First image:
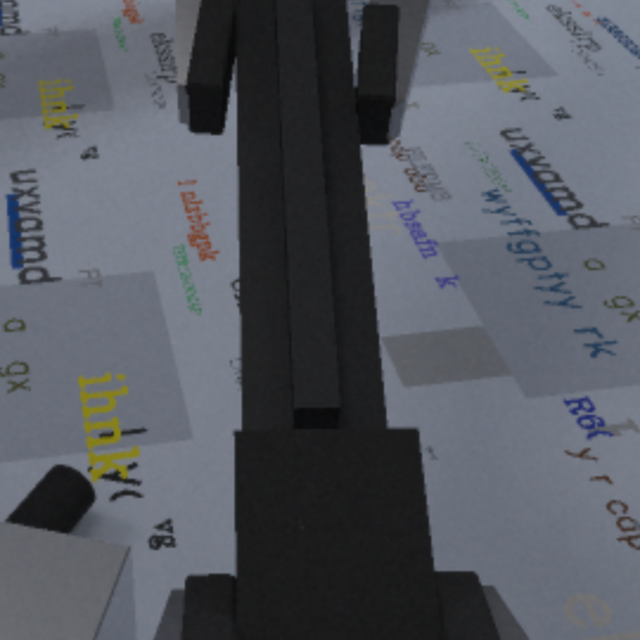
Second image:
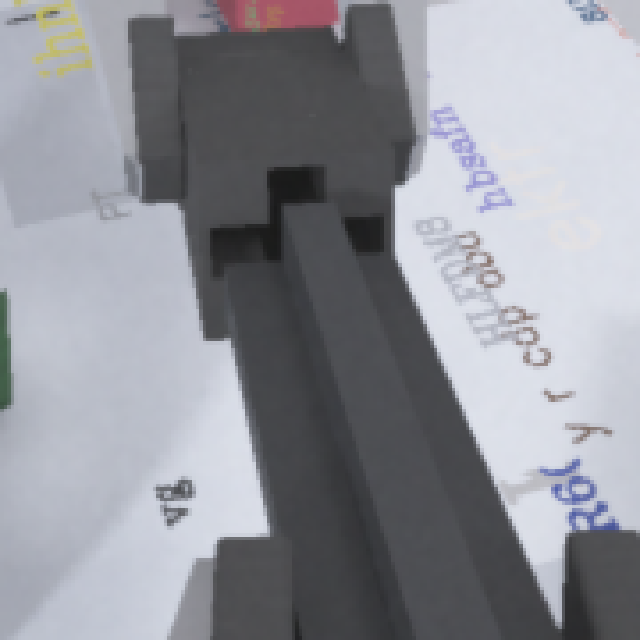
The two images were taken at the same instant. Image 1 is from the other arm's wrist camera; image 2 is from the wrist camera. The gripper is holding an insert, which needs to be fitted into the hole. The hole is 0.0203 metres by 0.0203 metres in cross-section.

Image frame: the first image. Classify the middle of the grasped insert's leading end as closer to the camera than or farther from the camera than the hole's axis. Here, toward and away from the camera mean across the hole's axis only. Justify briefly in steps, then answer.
The first image: leading end at (313, 442), hole at (321, 469)
The second image: leading end at (309, 282), hole at (297, 247)
Let g be the gap along the axis, d the offset away from the first image's camera, and s the offset to the right in the first image
s ≈ -0.8 mm
In the first image it looks 3.6 mm out along the axis: 0.9 g - 0.43 d = 3.6
In the second image it looks 4.1 mm out along the axis: 0.44 g + 0.85 d - 0.29 s = 4.1
Solving: g = 4.9 mm, d = 2.0 mm
Answer: farther

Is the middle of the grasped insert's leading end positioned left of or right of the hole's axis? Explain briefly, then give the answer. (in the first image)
Leading end at (313, 442), hole at (321, 469)
Gap along the axis ≈ 5.0 mm
Pushed straight in, it lands at (315, 476)
Its miss has a component of 5.9 px left
Scale that way ≈ 7.57 px/mm
Offset = 5.9 / 7.57 = 0.8 mm
Answer: left

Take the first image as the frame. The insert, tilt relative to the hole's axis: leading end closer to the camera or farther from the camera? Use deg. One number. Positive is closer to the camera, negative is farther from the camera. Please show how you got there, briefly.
Leading end at (313, 442)
50 mm back along its center line: (298, 163)
If it were straight, that would be at (298, 163)
The difference has a component of 0.1 px farther from the camera
At about 4.17 px/mm, that's 0.1 / 4.17 = 0.0 mm
Its back end leans asin(0.0 / 50) = 0° that way
Answer: 0
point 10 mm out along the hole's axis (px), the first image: (317, 402)
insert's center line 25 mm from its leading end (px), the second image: (344, 393)
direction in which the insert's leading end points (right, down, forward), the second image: [-0.11, -0.36, 0.93]
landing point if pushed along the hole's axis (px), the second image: (303, 263)

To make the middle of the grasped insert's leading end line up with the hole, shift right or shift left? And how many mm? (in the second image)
0.1 mm left
